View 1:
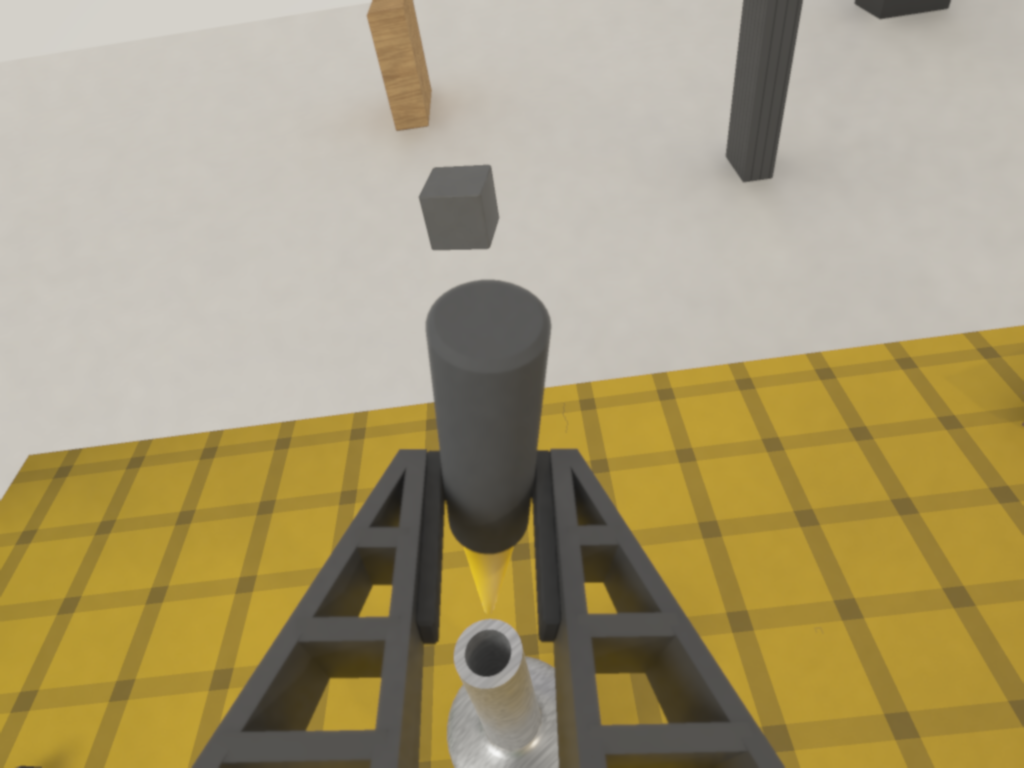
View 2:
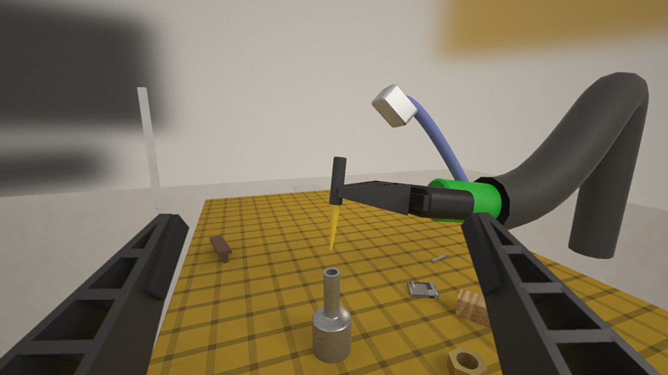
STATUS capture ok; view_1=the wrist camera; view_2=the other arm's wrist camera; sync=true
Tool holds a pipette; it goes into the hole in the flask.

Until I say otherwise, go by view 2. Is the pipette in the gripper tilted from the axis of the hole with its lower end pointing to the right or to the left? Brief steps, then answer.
Lower end at (330, 250)
50 mm back along its center line: (335, 203)
If it were straight, that would be at (330, 205)
The difference has a component of 4.7 px to the right
At about 0.95 px/mm, that's 4.7 / 0.95 = 4.9 mm
Its top leans asin(4.9 / 50) = 6° that way, so its lower end points to the left
=> left
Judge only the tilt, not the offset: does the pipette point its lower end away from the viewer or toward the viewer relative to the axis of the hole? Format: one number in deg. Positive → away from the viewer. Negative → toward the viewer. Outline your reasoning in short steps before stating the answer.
If it were straight, the pipette would be seen about 64° from end-on
It's seen about 75° from end-on
Its top leans 75 - 64 = 11° away from the viewer, so its lower end points toward the viewer
=> -11
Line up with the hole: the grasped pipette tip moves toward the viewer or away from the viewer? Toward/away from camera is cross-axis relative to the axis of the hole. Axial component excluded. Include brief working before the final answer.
View 2: lower end at (330, 250), hole at (331, 272)
View 1: lower end at (488, 609), hole at (488, 652)
Let g be the gap along the axis, d the offset away from view 2's camera, and s the offset to the right in view 2
s ≈ -1.0 mm
In view 2 it looks 22.7 mm out along the axis: 0.87 g + 0.5 d = 22.7
In view 1 it looks 3.6 mm across the axis (right is positive): 0.8 d - 0.6 s = 3.6
Solving: g = 23.9 mm, d = 3.8 mm
=> toward
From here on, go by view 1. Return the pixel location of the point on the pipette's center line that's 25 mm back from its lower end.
(488, 569)
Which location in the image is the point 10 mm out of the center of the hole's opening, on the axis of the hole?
(481, 636)
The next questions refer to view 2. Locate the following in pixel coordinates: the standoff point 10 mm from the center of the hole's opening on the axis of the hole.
(331, 263)
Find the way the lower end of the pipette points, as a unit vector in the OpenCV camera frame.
[-0.10, 0.99, 0.03]
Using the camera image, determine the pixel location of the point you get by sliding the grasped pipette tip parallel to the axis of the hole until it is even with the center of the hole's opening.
(330, 270)
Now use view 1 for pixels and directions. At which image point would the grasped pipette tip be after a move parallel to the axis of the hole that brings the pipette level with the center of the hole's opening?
(502, 651)
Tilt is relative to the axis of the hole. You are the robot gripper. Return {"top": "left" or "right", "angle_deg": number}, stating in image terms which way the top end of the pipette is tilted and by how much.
{"top": "right", "angle_deg": 5}
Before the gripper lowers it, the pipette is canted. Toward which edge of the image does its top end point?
Right
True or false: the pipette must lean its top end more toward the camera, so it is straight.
False
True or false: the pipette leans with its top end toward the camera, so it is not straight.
True
